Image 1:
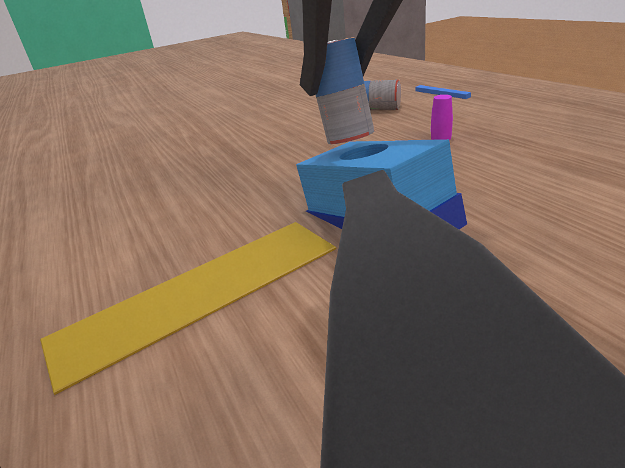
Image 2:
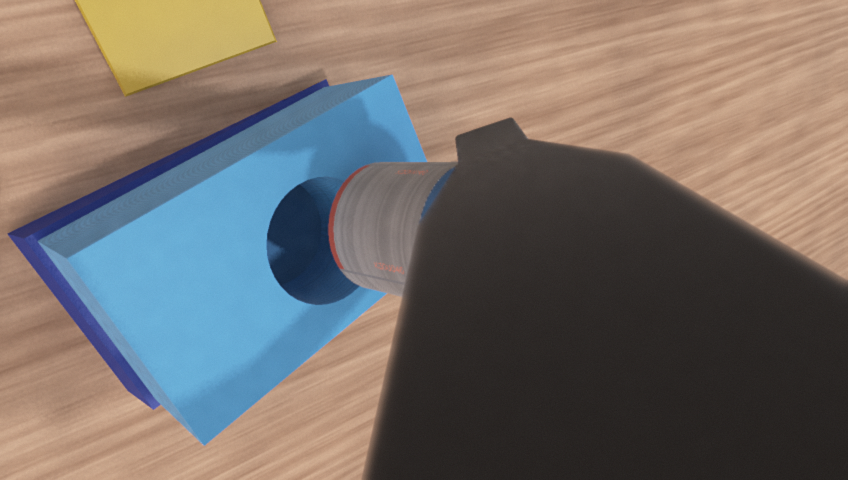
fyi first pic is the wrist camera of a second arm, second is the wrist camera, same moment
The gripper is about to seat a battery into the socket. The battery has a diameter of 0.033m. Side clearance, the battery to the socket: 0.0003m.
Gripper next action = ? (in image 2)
Tilt the battery's rear end 2 degrees towards the camera, pivoting on its tip. Move the battery 0.6 cm down in the image and 1.0 cm towards the camera. Then guide it straight in.
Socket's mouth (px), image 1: (363, 151)
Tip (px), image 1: (350, 137)
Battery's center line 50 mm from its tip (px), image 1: (333, 62)
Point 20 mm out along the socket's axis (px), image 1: (357, 122)
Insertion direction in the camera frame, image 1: [0.25, 0.90, 0.36]
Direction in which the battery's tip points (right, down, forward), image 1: [0.26, 0.91, 0.32]
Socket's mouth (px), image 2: (326, 241)
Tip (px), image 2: (380, 226)
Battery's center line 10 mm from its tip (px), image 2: (406, 229)
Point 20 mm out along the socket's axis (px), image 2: (371, 249)
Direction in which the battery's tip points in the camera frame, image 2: [-0.68, -0.09, 0.72]
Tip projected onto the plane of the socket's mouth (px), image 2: (360, 223)
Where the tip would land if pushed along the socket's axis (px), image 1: (353, 150)
